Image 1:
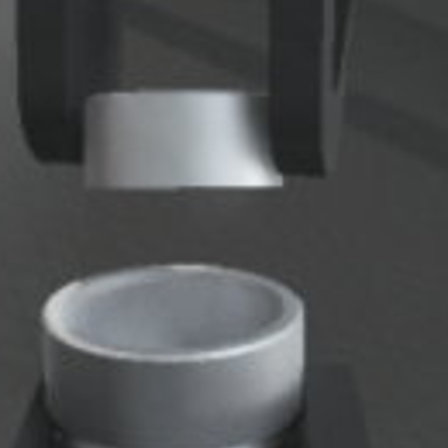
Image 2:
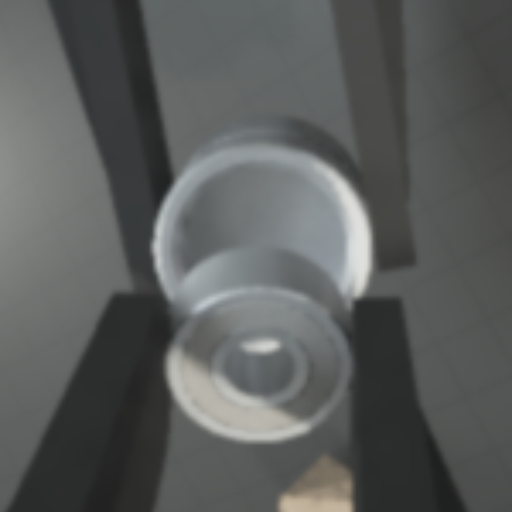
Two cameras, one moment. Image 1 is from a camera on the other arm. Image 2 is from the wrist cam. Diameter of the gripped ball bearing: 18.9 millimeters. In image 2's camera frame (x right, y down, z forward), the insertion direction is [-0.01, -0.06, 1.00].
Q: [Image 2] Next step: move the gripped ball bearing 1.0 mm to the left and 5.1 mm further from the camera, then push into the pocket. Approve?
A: No. That move goes the wrong way. Swing the gripped ball bearing's rear end 6.2° to the left and 14.1° nearer to the camera, pivoting on its leading end. Shift the gripped ball bearing 1.0 mm to the left and 5.1 mm nearer to the camera. Then slide it straight in.
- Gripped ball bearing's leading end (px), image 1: (183, 186)
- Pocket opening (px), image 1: (172, 306)
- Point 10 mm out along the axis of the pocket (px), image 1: (170, 204)
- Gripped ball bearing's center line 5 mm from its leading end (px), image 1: (182, 134)
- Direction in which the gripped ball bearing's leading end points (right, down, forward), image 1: [0.01, 1.00, -0.09]
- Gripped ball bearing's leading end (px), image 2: (259, 323)
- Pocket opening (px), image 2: (263, 251)
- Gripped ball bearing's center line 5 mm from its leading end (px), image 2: (259, 349)
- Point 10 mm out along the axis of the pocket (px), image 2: (258, 275)
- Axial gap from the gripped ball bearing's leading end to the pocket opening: 10.2 mm
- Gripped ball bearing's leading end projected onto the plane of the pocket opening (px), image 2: (264, 295)
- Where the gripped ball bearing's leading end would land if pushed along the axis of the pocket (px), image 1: (184, 287)

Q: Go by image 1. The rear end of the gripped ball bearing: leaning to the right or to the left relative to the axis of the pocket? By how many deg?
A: 0.2° right

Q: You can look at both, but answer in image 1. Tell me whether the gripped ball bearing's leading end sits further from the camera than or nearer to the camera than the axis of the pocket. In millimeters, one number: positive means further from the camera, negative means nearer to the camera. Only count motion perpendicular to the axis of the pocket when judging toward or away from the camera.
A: 5.1

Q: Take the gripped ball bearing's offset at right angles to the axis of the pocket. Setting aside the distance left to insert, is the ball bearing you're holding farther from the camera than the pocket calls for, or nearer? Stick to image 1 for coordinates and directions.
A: Farther
